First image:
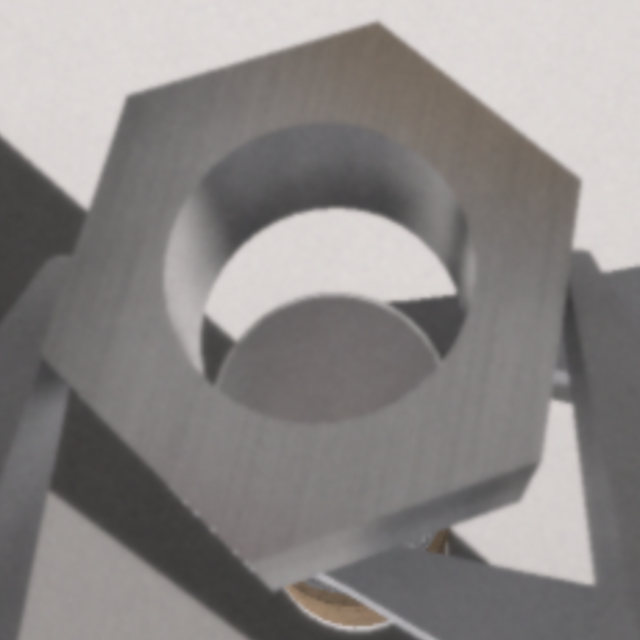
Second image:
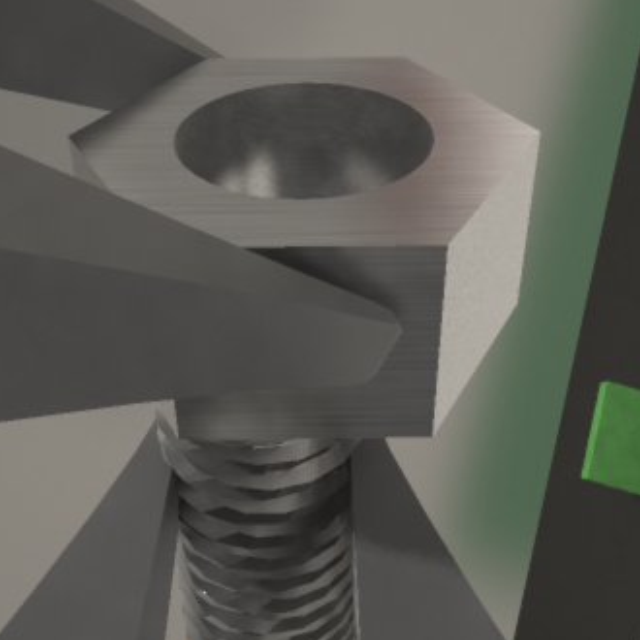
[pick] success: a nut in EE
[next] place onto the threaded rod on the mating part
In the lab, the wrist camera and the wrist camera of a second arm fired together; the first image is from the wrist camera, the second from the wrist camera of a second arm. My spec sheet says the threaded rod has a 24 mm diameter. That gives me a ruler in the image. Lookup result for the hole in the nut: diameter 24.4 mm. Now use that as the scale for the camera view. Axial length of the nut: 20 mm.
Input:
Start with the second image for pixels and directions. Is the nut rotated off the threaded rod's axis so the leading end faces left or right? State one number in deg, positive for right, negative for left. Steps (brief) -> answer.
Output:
Leading end at (307, 307)
20 mm back along its center line: (304, 137)
If it were straight, that would be at (304, 137)
The difference has a component of 0.0 px left
At about 10.62 px/mm, that's 0.0 / 10.62 = 0.0 mm
Its back end leans asin(0.0 / 20) = 0° that way
So: 0

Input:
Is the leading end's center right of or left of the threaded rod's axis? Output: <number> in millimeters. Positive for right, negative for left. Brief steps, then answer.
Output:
Leading end at (307, 307), threaded rod at (258, 358)
Gap along the axis ≈ 6.3 mm
Pushed straight on, it lands at (308, 353)
Its miss has a component of 49.7 px right
Scale that way ≈ 9.17 px/mm
Offset = 49.7 / 9.17 = 5.4 mm
So: 5.4

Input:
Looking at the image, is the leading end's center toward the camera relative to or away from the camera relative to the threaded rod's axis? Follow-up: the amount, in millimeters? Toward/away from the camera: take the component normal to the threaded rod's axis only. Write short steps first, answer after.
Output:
The second image: leading end at (307, 307), threaded rod at (258, 358)
The first image: leading end at (332, 333), threaded rod at (331, 408)
Let g be the gap along the axis, d the offset away from the second image's camera, and s the offset to the right in the second image
s ≈ 5.4 mm
In the second image it looks 5.0 mm out along the axis: 0.76 g + 0.65 d - 0.02 s = 5.0
In the first image it looks 1.6 mm across the axis (right is positive): -0.92 d + 0.39 s = 1.6
Solving: g = 6.3 mm, d = 0.6 mm
So: away, 0.6 mm
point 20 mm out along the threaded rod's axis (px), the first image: (319, 355)
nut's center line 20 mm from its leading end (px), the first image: (320, 266)
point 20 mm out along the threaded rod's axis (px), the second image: (249, 200)
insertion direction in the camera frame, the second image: [0.01, 0.85, 0.53]
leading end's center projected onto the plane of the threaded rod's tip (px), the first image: (335, 351)

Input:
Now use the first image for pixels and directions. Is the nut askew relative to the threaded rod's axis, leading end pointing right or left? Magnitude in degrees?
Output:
0 deg
